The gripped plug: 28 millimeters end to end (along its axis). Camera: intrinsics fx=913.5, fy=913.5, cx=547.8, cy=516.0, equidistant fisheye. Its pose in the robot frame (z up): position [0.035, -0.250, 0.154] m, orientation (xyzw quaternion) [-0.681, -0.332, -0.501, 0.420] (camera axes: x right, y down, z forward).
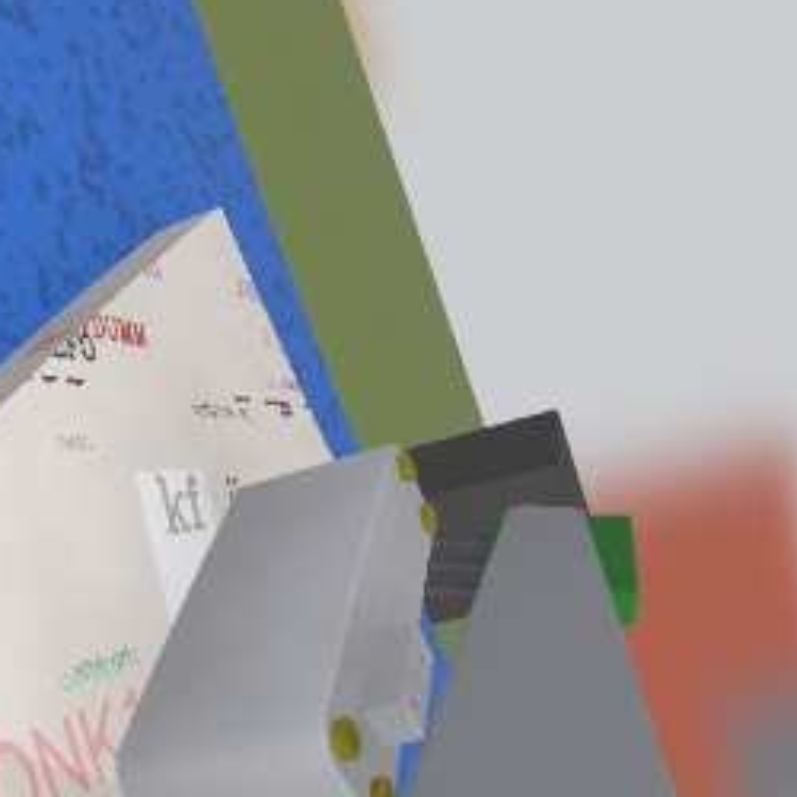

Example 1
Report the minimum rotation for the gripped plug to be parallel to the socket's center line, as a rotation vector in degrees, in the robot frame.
[2, -17, 0]
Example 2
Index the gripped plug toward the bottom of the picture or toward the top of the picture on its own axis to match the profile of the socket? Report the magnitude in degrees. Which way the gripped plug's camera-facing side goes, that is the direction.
3 degrees up
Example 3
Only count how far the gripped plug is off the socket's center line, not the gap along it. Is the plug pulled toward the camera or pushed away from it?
pulled
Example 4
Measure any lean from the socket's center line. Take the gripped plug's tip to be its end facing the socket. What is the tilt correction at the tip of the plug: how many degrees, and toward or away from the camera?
10° away from the camera
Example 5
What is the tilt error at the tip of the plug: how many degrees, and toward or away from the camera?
10° toward the camera
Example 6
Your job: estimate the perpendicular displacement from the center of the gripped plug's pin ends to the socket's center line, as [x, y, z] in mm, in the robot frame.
[20.9, 5.2, 0.0]
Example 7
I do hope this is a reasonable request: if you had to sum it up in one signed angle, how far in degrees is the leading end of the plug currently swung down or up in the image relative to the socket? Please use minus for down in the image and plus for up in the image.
+14°
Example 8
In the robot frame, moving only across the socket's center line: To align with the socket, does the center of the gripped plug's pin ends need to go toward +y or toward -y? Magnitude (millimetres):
5.2 mm +y
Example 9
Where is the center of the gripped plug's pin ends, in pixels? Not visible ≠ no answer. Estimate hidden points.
[428, 564]
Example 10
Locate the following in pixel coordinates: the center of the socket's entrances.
[420, 677]
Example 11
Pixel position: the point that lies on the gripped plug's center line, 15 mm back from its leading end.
[538, 566]
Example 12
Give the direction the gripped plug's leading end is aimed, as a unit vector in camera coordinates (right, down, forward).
[-1.00, -0.02, 0.00]
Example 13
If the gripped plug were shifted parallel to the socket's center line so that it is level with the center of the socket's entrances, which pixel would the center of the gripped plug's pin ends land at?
[363, 580]
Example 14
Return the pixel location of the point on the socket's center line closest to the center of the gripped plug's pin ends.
[480, 665]
